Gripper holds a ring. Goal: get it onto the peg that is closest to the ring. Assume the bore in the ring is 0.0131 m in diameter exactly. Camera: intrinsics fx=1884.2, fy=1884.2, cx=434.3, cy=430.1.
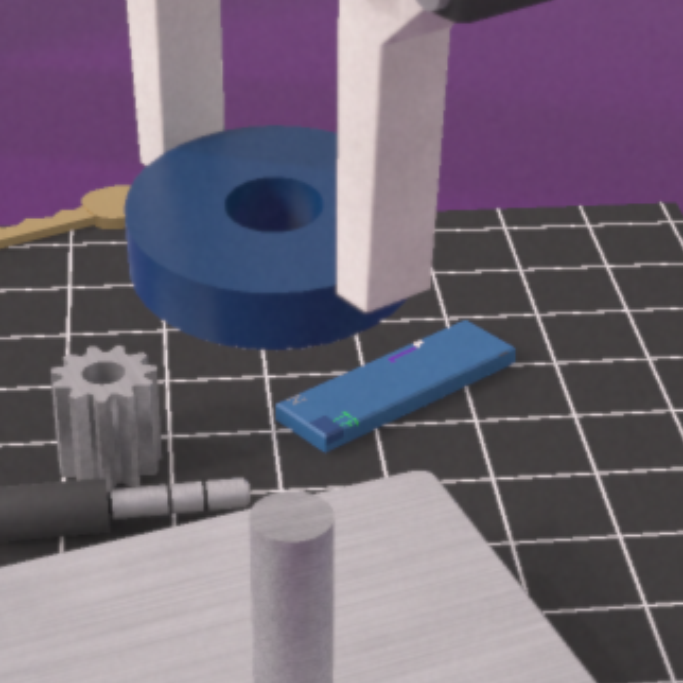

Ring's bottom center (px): [275, 261]
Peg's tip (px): [291, 516]
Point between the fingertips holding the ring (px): [277, 221]
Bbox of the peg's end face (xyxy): [249, 491, 334, 541]
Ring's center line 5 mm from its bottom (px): [274, 231]
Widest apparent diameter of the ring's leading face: 290 px
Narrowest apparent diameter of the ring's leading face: 169 px
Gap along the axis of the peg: 42.5 mm
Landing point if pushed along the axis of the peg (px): [279, 514]
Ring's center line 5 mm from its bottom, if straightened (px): [275, 229]
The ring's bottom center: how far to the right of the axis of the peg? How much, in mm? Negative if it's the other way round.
-1.9
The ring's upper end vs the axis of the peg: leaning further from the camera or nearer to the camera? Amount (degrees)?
6.9 deg nearer
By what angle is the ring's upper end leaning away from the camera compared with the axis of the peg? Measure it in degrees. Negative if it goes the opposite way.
-6.9
